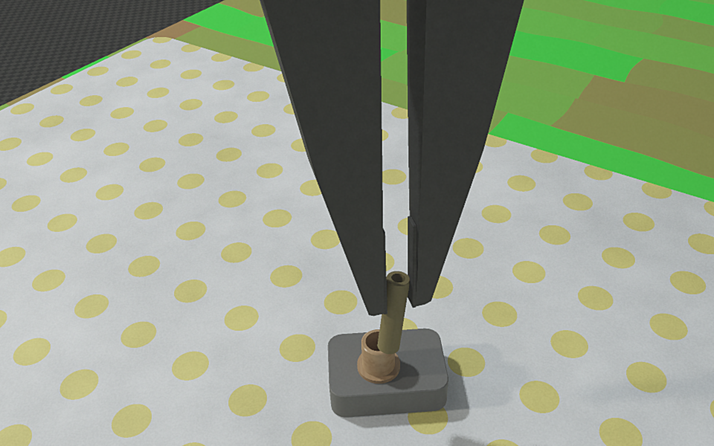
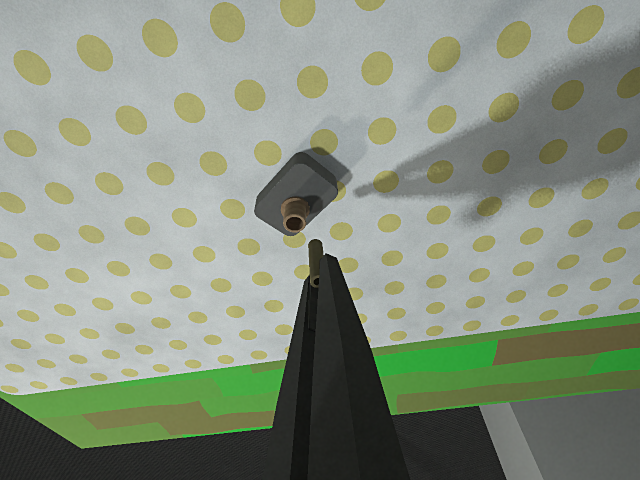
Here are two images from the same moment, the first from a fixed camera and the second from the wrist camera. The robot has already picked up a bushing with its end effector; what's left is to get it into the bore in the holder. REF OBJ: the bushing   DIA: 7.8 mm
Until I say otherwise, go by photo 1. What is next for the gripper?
Swing the bushing's back end 6° left and 4° to the near side, pivoting on its leading end. Move the bushing 3.8 mm left and 12.1 mm to the far side. Then guide it straight in.
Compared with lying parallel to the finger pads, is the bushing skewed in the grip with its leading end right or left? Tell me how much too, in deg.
Left, 7°
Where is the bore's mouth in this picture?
[378, 341]
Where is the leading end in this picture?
[388, 346]
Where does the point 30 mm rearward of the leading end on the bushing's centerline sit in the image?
[397, 280]
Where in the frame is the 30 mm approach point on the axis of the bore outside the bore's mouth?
[376, 284]
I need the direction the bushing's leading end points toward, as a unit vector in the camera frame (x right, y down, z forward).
[-0.08, 0.82, 0.57]
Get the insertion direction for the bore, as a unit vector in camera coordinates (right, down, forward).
[0.03, 0.77, 0.63]
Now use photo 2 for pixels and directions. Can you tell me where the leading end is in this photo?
[315, 245]
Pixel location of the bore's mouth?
[294, 223]
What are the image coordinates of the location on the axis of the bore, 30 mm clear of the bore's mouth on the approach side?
[293, 261]
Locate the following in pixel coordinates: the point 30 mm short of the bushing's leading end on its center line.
[318, 280]
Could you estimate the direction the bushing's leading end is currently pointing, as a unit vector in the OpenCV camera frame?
[-0.06, -0.53, 0.84]
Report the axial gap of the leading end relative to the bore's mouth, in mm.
11.3 mm
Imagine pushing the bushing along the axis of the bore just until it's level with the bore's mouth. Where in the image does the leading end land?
[314, 232]
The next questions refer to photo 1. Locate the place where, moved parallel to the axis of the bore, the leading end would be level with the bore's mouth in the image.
[388, 366]
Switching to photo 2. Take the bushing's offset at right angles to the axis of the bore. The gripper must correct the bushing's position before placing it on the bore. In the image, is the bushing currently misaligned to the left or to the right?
To the right
